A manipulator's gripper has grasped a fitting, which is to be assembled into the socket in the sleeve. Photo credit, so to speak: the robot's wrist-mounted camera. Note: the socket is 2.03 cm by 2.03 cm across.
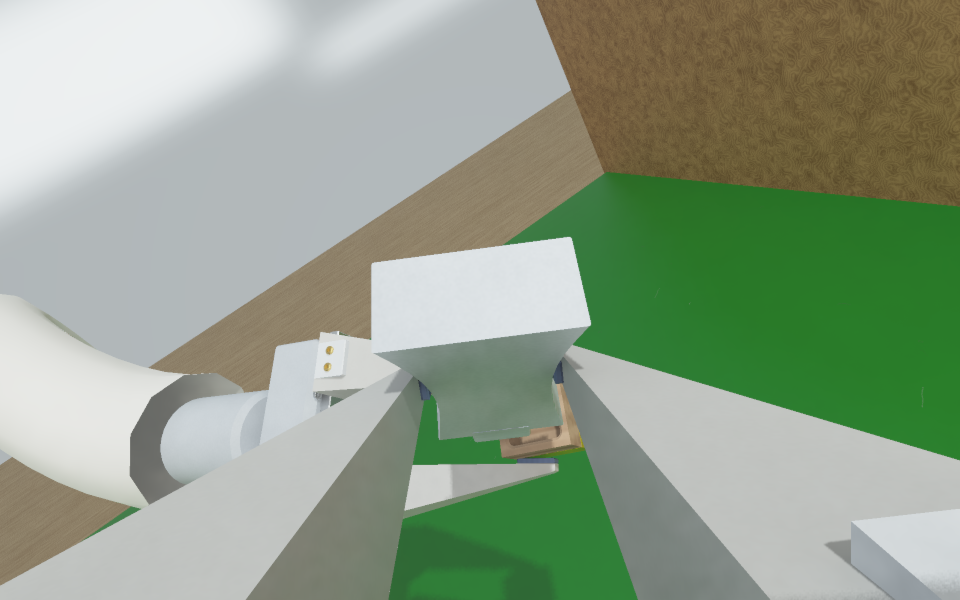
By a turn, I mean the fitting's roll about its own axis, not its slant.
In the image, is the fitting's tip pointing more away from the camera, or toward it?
Away
